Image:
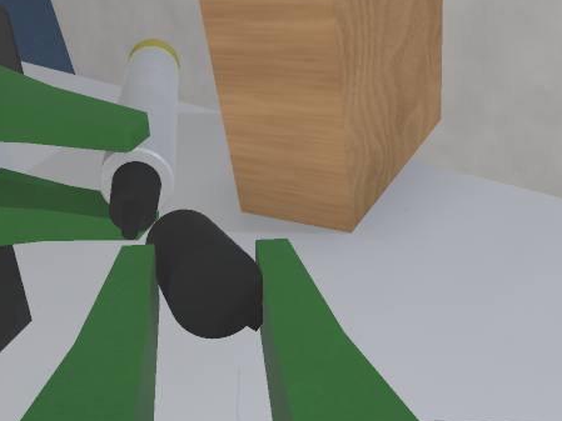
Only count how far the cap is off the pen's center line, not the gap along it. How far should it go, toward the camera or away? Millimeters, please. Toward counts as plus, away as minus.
-5 mm

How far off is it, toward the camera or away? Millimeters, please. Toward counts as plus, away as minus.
+5 mm

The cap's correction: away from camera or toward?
Away from the camera.

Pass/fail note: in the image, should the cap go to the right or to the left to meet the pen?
To the left

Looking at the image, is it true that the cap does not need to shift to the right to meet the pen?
Yes

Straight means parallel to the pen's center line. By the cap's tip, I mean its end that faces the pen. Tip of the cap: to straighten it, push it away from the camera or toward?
Toward

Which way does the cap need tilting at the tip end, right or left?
Right
